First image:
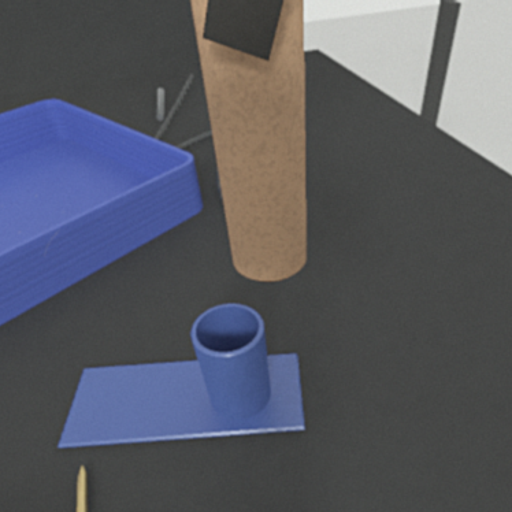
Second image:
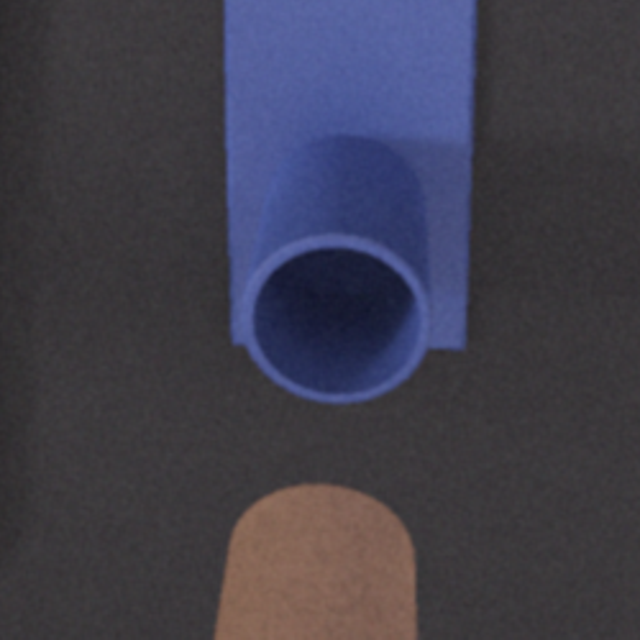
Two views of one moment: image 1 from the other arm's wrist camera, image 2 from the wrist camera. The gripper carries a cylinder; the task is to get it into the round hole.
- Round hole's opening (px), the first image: (227, 328)
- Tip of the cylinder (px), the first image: (270, 263)
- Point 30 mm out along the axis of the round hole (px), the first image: (211, 250)
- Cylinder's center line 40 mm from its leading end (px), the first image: (257, 107)
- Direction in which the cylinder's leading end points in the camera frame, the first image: [0.04, 0.69, 0.72]
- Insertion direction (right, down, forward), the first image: [0.04, 0.69, 0.72]
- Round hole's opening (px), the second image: (336, 322)
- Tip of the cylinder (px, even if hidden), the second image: (322, 548)
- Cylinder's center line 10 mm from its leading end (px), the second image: (318, 604)
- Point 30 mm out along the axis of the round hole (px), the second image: (326, 457)
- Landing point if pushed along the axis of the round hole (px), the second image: (330, 430)
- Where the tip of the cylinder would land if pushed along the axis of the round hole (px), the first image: (275, 326)
